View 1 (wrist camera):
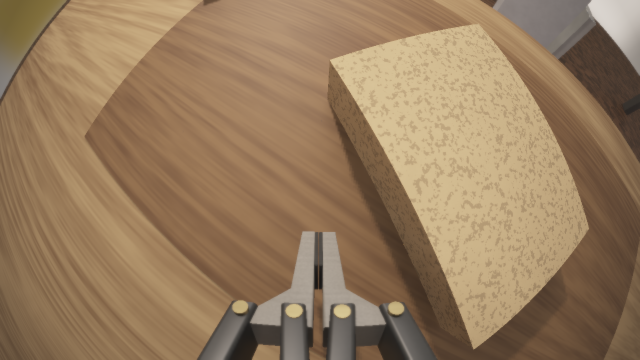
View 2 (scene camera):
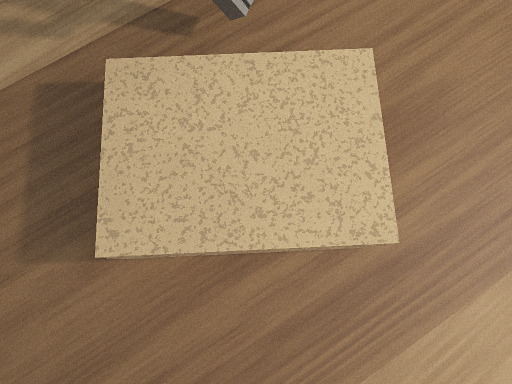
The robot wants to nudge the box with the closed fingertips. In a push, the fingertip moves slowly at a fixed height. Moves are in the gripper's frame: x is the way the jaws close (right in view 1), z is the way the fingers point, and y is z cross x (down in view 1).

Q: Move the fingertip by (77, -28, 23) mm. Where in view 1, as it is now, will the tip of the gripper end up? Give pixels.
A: (475, 163)

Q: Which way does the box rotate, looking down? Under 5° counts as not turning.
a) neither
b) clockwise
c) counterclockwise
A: a
